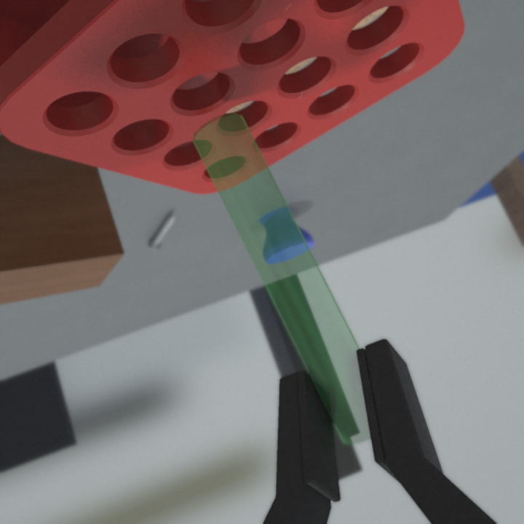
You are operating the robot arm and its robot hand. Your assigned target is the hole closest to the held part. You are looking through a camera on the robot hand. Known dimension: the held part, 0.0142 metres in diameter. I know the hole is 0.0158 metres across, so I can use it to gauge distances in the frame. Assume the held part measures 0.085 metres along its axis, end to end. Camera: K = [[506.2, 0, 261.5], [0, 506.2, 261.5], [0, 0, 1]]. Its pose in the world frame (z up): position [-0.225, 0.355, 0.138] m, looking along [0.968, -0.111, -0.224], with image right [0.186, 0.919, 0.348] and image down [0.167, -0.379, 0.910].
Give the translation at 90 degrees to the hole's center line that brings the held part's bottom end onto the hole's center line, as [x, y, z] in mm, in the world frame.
[-0.2, -0.4, 0.0]

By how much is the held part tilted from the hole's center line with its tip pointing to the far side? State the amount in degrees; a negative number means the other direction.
-9

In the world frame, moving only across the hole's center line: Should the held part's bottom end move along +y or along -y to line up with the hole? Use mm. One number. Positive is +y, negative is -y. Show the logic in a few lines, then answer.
Move right ≈ -0.4 mm, along [0.10, 0.99, 0.00]
Move to the far side ≈ -0.2 mm, along [0.99, -0.10, 0.00]
y: -0.4 × 0.99 + -0.2 × -0.1 = -0.4 mm
Final answer: -0.4

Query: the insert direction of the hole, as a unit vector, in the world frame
[0.00, 0.00, -1.00]
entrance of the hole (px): [202, 95]
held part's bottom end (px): [216, 126]
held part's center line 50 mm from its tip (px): [303, 300]
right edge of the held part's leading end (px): [238, 115]
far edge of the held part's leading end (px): [219, 134]
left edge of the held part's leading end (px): [194, 137]
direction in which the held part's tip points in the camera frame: [-0.45, -0.89, 0.06]
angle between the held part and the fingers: 49°
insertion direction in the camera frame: [-0.35, -0.91, 0.22]
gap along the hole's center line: 9.7 mm
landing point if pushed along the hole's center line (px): [204, 95]
